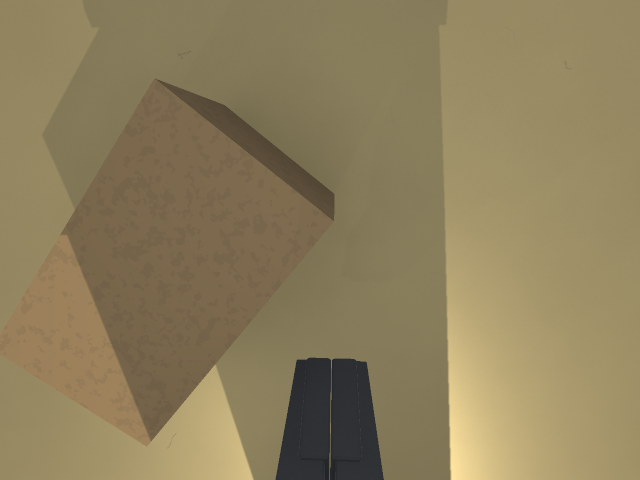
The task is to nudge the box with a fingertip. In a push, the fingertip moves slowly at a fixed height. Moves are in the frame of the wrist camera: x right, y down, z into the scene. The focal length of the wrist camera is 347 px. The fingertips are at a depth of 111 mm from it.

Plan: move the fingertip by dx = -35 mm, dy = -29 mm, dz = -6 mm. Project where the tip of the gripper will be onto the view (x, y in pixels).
(215, 286)

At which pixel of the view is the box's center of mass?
(189, 259)

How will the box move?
It slides along with almost no turn.

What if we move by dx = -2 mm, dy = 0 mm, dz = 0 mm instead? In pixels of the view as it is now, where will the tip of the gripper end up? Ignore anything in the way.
(326, 373)

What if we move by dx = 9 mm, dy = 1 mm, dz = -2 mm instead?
(359, 377)

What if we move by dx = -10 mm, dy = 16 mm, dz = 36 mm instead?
(304, 379)
